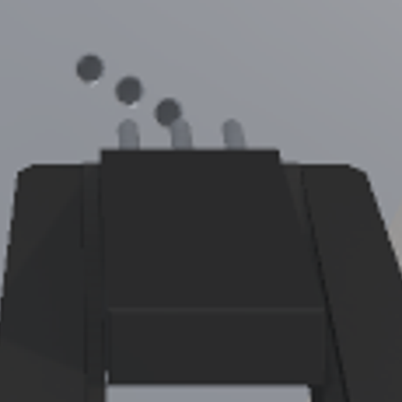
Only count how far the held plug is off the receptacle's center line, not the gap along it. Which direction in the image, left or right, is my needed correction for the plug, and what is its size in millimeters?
Left, 0.8 mm
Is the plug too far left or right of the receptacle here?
right
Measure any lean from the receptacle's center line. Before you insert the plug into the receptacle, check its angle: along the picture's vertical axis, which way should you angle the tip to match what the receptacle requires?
Down
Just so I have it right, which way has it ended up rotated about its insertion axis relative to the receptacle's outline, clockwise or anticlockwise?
Anticlockwise
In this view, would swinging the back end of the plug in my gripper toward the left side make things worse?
Yes
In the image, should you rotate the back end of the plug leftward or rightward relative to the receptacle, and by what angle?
Rightward, 9°
